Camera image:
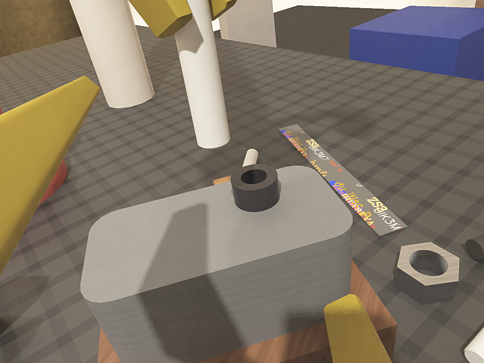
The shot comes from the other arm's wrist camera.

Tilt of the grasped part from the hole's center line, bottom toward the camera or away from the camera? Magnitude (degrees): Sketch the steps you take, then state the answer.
If it were straight, the grasped part would be seen about 63° from end-on
It's seen about 64° from end-on
Its tail end leans 64 - 63 = 1° away from the camera, so its bottom points toward the camera
=> 1 deg toward
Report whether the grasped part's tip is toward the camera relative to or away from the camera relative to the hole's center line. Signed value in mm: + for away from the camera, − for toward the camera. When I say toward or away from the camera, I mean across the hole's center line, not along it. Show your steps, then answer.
Bottom at x=214, y=142, hole at x=253, y=176
Gap along the axis ≈ 24.8 mm
Pushed straight in, it lands at x=228, y=209
Its miss has a component of 28.1 px toward the camera
Scale that way ≈ 1.66 px/mm
Offset = 28.1 / 1.66 = 16.9 mm
=> -16.9
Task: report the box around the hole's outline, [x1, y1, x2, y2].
[240, 169, 267, 184]
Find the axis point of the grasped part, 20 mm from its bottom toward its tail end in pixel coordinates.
x=201, y=74
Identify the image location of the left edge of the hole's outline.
x=240, y=178
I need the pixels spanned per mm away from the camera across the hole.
1.5
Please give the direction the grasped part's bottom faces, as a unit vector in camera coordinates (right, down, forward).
[0.12, 0.84, 0.53]
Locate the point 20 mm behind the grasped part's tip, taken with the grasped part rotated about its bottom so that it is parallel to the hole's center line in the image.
x=200, y=74
